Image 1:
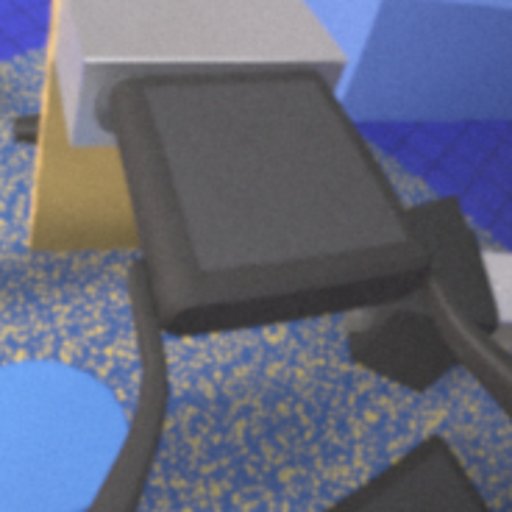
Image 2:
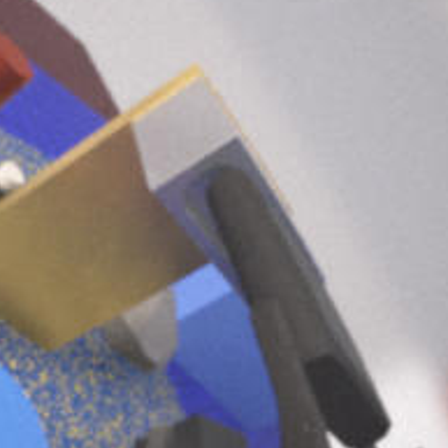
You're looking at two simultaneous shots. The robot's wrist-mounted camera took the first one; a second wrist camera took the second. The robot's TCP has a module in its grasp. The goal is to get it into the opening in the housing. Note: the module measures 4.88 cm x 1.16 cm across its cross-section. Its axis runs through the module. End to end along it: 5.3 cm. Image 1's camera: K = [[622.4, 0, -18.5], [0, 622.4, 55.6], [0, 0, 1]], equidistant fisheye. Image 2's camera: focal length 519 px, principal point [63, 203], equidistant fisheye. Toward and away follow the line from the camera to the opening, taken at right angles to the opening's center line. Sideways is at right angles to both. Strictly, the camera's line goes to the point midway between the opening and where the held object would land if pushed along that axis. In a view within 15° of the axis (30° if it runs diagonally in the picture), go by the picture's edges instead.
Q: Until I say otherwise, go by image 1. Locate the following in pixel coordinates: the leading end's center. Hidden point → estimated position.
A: [220, 91]
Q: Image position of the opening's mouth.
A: [215, 104]
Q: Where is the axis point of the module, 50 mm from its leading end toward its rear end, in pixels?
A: [305, 289]
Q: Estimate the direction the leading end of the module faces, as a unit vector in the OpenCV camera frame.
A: [0.00, -0.57, 0.82]
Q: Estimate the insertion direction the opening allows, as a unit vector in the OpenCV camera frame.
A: [-0.01, -0.58, 0.81]
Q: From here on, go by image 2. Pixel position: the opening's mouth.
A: [252, 242]
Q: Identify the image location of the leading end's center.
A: [265, 235]
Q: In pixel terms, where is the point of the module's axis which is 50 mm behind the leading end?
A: [340, 399]
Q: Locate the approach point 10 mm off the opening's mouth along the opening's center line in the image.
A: [263, 269]
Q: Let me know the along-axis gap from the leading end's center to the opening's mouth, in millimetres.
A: 0.4 mm
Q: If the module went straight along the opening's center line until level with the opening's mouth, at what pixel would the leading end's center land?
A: [264, 234]
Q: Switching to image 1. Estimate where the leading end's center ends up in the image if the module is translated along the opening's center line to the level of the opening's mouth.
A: [219, 90]
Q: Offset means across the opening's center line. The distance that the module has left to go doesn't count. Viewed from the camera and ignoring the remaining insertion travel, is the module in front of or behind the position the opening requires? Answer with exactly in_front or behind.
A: in_front
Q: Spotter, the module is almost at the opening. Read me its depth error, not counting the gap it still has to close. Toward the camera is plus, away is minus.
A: +3.2 mm
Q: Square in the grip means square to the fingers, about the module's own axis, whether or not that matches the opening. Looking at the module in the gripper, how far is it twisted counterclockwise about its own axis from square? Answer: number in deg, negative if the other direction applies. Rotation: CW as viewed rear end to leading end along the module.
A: 0
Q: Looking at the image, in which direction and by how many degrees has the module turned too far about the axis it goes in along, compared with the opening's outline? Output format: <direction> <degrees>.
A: counterclockwise 3
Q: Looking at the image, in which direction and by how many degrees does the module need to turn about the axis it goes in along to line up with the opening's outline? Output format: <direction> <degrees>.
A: clockwise 3
